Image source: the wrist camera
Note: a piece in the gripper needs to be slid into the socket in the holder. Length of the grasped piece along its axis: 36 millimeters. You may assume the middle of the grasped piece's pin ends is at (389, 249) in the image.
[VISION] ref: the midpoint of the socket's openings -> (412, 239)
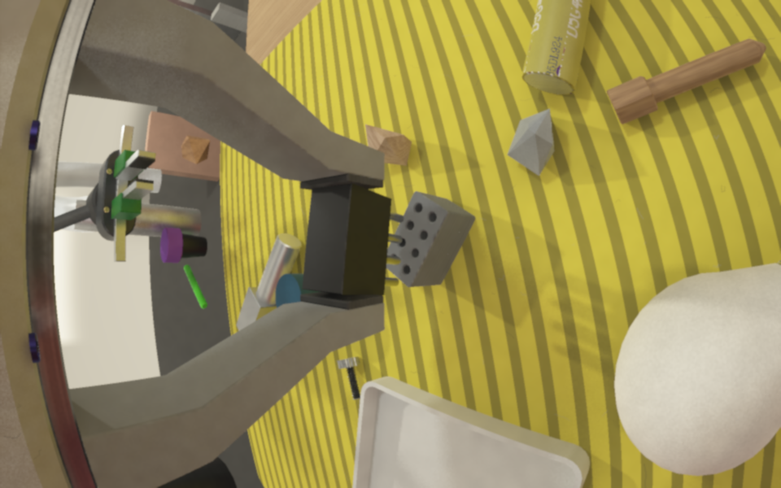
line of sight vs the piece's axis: 34 degrees
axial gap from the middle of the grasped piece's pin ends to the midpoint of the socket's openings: 10.6 mm
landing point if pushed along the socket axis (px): (406, 250)
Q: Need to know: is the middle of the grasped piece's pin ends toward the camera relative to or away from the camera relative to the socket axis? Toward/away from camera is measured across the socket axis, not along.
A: away
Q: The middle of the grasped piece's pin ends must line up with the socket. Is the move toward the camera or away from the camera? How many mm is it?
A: 2.4 mm toward
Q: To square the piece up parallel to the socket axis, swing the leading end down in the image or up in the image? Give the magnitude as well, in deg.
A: 5 degrees up
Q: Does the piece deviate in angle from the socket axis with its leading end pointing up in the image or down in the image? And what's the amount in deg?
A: 5 degrees down
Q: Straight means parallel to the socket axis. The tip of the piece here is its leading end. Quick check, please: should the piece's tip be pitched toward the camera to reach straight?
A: Yes
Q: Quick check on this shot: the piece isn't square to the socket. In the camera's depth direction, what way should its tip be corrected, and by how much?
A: Toward the camera, 8°
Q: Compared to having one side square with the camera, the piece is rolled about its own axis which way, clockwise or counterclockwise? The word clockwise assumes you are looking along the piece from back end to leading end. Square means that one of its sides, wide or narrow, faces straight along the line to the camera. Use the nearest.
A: counterclockwise
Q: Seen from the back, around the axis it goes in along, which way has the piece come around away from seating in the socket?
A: Counterclockwise
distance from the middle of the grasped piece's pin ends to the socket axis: 5.4 mm
